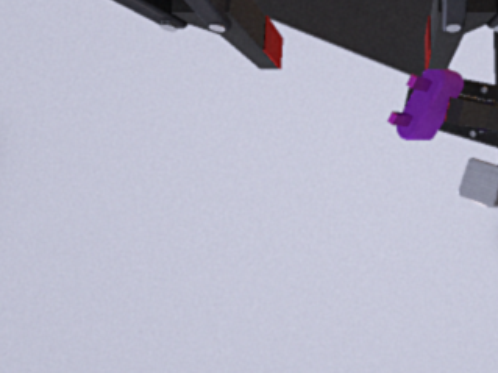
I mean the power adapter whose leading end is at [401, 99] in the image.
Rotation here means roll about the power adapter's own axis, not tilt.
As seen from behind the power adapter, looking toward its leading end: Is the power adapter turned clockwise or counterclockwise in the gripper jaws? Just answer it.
Counterclockwise
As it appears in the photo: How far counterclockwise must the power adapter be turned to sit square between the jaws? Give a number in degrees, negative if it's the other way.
+18.7
